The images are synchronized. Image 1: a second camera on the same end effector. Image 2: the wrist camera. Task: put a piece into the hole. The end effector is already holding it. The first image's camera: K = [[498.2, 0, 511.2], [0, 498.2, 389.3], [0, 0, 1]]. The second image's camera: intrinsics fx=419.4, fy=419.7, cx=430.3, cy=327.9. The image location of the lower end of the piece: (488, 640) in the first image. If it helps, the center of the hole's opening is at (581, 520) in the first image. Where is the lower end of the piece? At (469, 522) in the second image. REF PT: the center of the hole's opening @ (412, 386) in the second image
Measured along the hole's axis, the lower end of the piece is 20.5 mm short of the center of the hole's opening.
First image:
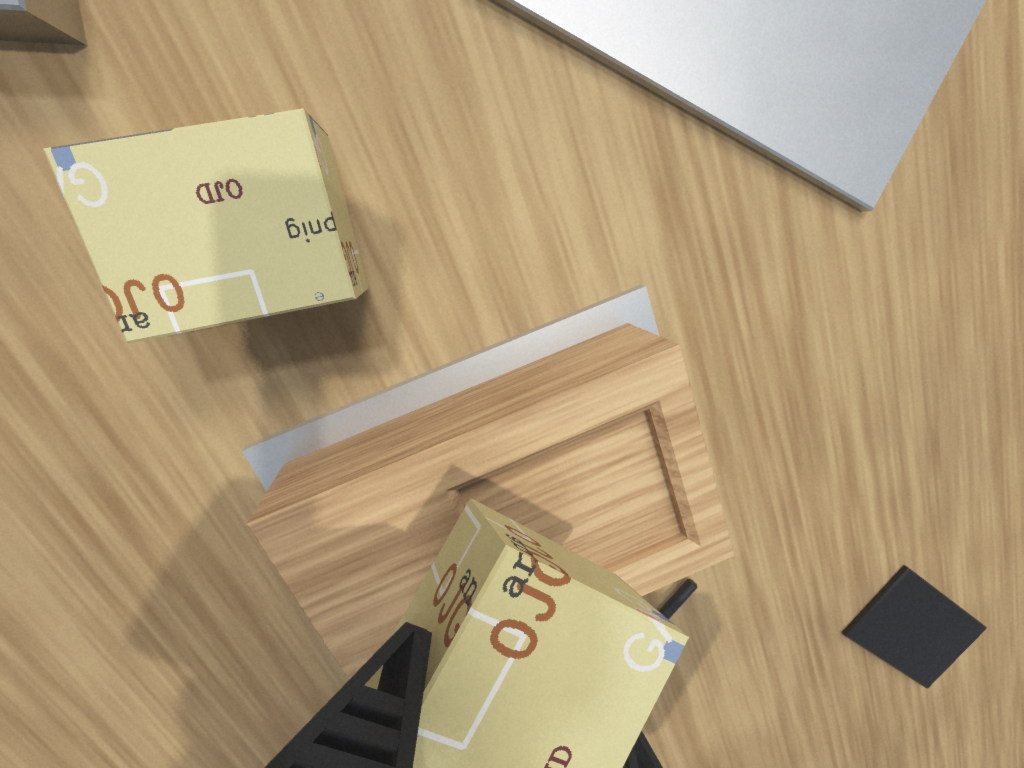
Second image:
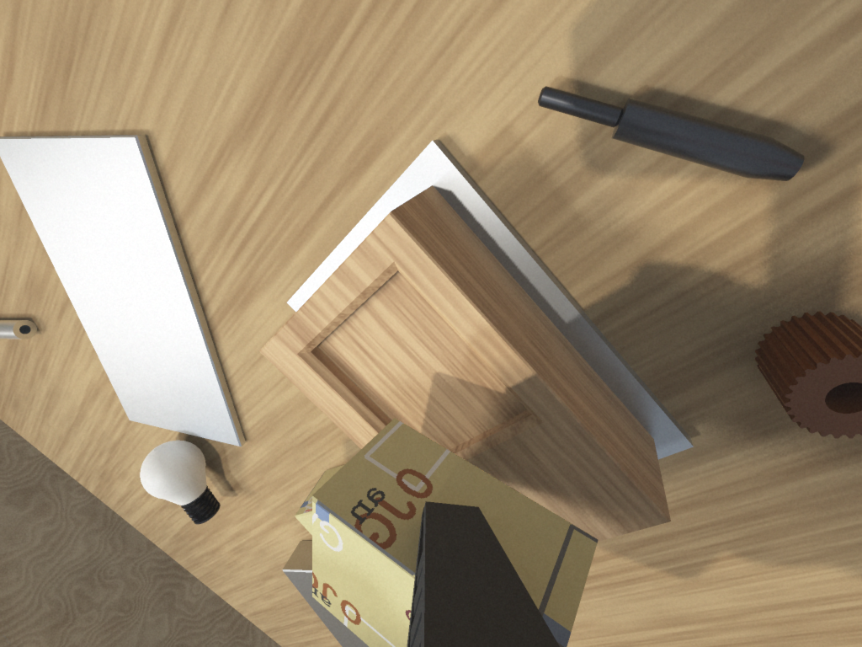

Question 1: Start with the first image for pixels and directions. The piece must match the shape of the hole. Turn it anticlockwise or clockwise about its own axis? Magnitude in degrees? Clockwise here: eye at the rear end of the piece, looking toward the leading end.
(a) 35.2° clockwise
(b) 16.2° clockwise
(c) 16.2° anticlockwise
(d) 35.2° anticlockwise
a
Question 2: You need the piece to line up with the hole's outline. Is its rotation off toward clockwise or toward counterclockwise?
It's off toward counterclockwise.
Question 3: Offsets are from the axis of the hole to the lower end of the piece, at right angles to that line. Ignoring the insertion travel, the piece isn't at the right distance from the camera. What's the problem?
It's too far from the camera.
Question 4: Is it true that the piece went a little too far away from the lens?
Yes
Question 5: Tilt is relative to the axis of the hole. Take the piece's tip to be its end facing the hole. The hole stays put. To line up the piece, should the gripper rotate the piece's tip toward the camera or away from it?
Rotate the tip 10.0° toward the camera.
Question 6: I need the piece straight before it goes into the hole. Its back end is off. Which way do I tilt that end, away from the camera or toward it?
Away from the camera.
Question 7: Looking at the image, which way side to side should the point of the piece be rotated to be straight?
Right
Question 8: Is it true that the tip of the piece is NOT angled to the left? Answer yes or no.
no
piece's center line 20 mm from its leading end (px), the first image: (520, 712)
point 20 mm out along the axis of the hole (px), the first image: (612, 576)
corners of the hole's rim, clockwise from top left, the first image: (456, 494), (653, 411), (692, 543), (516, 620)
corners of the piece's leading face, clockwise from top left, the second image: (397, 419), (594, 537), (538, 623), (383, 512)
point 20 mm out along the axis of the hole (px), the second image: (380, 441)
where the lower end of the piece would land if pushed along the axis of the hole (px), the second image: (486, 454)
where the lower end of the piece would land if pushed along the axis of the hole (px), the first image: (477, 572)
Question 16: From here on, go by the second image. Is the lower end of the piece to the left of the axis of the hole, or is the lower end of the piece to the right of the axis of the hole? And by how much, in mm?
right, 23.9 mm
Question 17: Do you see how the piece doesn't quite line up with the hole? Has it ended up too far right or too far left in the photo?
It's ended up too far right.
